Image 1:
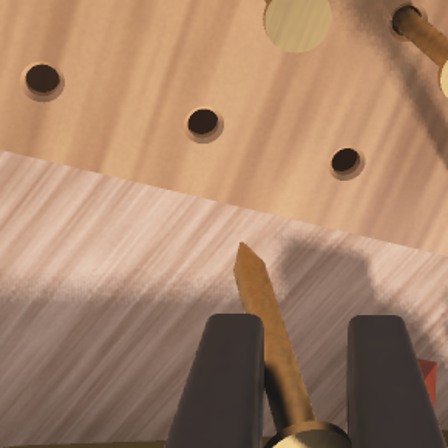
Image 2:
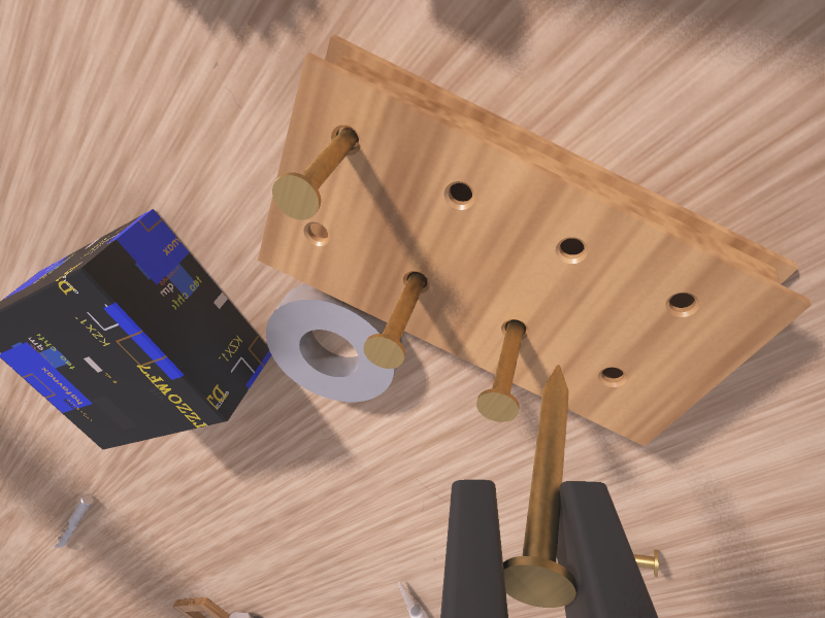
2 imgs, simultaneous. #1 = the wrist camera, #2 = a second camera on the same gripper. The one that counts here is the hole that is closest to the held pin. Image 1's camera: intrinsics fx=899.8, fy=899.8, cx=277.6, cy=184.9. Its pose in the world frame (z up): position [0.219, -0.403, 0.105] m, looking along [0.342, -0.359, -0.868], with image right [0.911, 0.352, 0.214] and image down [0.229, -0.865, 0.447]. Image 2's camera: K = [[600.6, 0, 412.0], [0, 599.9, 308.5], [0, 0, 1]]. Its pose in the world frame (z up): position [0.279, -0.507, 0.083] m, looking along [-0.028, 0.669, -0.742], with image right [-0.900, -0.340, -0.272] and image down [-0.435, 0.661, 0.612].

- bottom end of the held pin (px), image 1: (241, 243)
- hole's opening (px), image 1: (204, 125)
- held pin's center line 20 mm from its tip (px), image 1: (274, 351)
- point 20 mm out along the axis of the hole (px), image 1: (226, 185)
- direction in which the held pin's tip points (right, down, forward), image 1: [-0.19, -0.47, 0.86]
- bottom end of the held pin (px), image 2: (558, 366)
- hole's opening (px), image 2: (571, 250)
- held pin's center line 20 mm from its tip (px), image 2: (547, 472)
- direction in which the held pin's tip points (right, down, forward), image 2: [0.25, -0.59, 0.76]
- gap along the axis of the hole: 33.5 mm
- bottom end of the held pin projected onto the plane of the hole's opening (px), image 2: (574, 247)
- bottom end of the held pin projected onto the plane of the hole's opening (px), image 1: (201, 130)
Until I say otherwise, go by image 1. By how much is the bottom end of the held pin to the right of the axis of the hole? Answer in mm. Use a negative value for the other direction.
-0.6
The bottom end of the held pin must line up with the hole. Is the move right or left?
right
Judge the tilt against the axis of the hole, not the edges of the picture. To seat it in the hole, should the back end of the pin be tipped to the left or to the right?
right
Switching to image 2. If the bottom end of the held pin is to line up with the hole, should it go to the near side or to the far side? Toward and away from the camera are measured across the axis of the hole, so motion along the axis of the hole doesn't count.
far side
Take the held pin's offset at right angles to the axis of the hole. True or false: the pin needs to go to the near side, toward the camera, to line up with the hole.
False
